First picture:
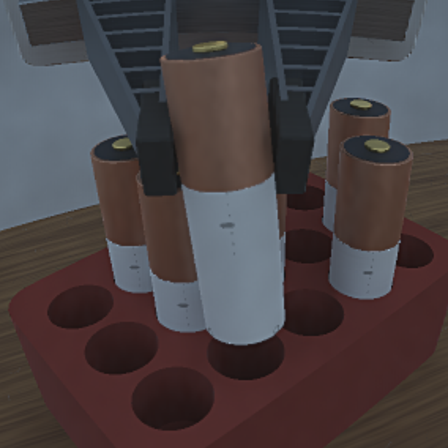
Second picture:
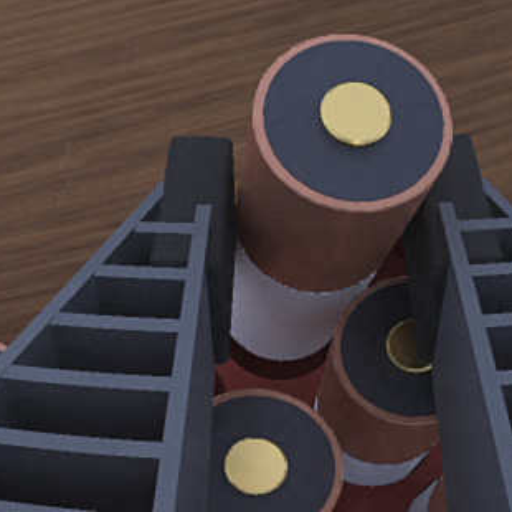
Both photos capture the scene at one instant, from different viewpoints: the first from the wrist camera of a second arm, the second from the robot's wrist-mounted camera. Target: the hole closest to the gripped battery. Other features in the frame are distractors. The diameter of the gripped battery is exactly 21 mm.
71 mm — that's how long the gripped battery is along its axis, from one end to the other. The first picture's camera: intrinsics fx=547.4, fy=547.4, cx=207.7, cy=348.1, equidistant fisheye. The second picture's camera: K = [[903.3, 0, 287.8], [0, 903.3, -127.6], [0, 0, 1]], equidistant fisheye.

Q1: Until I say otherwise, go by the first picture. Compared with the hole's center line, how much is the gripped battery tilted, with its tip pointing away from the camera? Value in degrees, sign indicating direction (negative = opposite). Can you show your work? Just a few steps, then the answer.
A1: If it were straight, the gripped battery would be seen about 48° from end-on
It's seen about 53° from end-on
Its top leans 53 - 48 = 5° away from the camera, so its tip points towards the camera
Answer: -5
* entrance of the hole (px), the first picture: (245, 351)
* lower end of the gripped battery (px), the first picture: (245, 320)
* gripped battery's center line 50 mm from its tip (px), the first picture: (222, 138)
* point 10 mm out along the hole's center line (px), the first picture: (245, 324)
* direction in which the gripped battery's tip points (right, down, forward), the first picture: [0.13, 0.76, 0.63]
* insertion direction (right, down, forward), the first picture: [0.06, 0.71, 0.70]
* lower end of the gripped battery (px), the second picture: (281, 302)
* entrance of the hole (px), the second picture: (279, 323)
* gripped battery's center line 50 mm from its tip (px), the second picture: (325, 191)
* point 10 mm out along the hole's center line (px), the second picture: (281, 305)
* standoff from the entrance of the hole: 11.4 mm
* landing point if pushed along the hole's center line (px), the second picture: (279, 324)
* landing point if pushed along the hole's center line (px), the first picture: (245, 351)
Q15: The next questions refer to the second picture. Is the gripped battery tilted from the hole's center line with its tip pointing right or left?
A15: left
